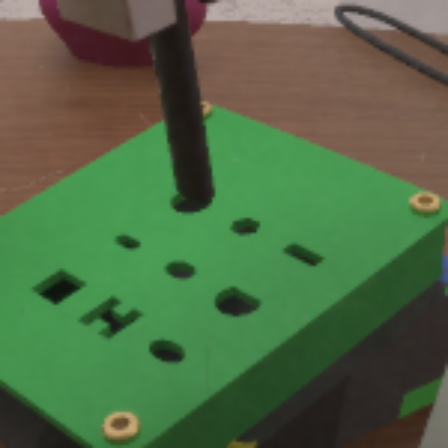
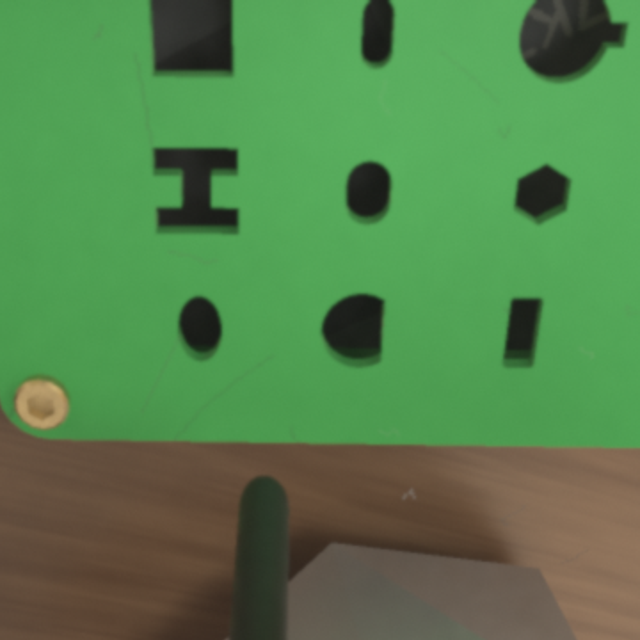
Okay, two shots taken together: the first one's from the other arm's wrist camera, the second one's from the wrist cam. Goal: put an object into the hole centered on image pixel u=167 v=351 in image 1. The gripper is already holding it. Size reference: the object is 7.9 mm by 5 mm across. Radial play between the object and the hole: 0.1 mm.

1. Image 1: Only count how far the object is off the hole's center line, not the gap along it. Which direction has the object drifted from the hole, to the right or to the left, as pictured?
It has drifted to the right.
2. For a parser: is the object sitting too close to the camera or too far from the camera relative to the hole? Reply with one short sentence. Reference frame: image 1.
It is too far from the camera.
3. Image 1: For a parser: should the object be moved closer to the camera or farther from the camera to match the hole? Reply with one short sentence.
It should be moved closer to the camera.
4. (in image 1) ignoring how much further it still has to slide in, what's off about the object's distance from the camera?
it's too far
